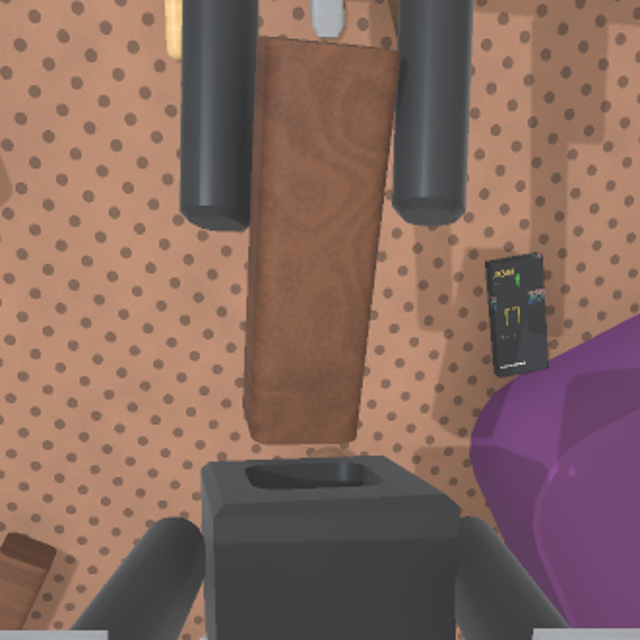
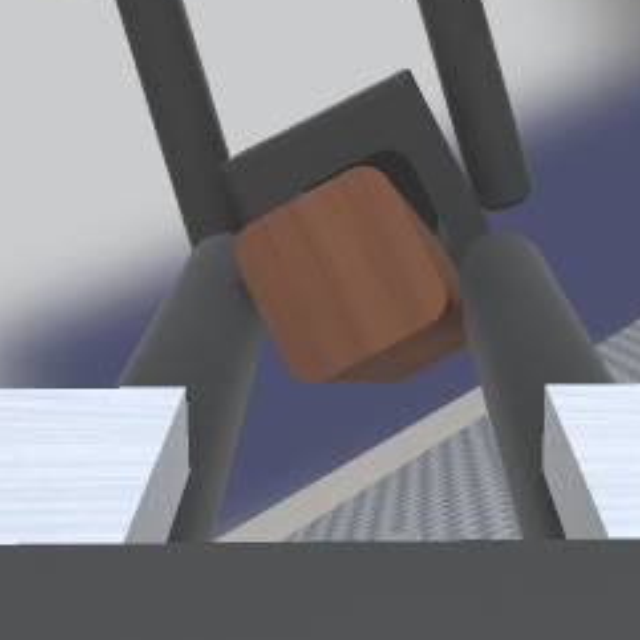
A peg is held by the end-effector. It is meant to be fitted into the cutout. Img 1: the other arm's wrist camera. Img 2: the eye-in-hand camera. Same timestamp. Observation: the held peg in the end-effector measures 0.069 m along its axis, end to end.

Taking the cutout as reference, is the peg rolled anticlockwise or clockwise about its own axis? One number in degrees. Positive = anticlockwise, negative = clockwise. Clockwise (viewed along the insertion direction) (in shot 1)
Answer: +1
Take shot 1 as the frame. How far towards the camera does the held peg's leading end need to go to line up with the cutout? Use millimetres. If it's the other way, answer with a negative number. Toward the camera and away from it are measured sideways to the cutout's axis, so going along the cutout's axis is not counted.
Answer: +15.6
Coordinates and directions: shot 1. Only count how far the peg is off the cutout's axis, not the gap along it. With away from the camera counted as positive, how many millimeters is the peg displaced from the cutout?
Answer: 15.6 mm
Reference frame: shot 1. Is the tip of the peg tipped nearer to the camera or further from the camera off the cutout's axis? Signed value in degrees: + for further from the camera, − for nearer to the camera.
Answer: +18
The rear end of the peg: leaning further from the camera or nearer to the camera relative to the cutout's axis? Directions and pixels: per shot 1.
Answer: Nearer
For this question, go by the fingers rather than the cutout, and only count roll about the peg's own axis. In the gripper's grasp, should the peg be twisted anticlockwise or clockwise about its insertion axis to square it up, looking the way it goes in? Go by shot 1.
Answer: Clockwise
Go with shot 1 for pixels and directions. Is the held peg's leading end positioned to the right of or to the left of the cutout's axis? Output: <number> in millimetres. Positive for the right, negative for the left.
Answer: -2.6
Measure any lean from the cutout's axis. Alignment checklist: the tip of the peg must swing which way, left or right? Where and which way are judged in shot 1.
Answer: right
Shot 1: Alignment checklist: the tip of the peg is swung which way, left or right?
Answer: left
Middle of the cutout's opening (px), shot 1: (311, 474)
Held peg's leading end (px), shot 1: (298, 420)
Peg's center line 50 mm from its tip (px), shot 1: (317, 165)
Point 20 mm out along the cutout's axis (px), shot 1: (311, 368)
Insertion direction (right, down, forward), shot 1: [0.00, 0.98, 0.18]
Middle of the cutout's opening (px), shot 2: (371, 226)
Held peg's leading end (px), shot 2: (410, 309)
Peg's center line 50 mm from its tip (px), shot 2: (364, 286)
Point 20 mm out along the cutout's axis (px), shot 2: (372, 243)
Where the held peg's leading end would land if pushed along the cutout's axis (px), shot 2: (408, 299)
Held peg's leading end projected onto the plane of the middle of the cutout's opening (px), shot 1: (298, 460)
